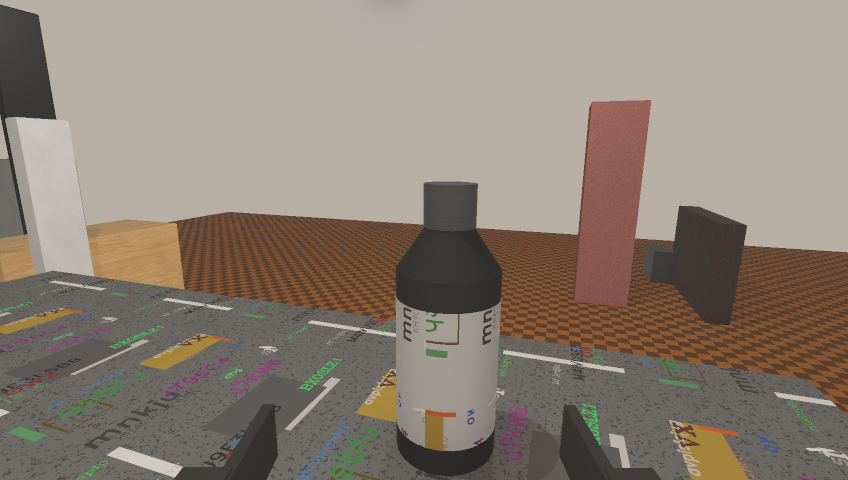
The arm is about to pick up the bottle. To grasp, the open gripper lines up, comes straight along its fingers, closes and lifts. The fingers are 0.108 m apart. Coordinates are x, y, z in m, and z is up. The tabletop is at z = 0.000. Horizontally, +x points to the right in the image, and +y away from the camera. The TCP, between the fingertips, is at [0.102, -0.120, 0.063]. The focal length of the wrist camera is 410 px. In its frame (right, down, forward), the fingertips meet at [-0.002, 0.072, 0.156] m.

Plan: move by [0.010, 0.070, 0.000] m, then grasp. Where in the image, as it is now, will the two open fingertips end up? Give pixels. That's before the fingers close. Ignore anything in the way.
[339, 345] and [537, 346]

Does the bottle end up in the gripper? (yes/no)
yes

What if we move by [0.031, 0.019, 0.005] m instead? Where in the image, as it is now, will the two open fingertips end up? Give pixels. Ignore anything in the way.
[366, 389] and [621, 390]

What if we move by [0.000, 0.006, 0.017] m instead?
[278, 380] and [559, 381]
